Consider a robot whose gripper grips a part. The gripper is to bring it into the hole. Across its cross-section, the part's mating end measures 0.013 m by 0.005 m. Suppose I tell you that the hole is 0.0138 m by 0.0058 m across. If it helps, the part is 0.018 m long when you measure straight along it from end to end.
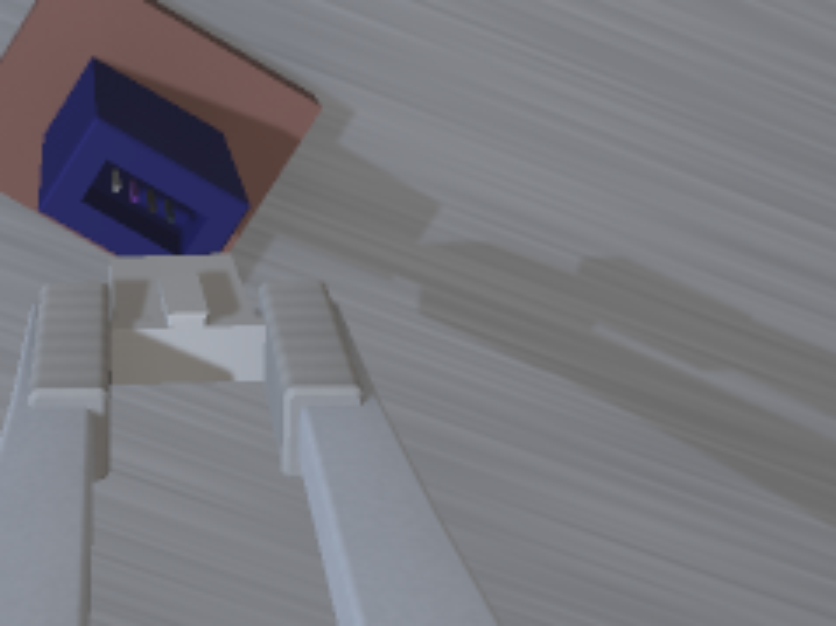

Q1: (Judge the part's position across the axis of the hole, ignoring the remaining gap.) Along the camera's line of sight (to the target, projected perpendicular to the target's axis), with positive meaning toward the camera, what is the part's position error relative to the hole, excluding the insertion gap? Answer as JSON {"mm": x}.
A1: {"mm": -3.9}

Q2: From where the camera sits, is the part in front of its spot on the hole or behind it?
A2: behind

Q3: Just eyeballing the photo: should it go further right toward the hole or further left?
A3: It should go further left.

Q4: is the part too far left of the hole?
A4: no

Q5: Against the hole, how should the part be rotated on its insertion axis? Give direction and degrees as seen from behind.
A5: Clockwise 32°
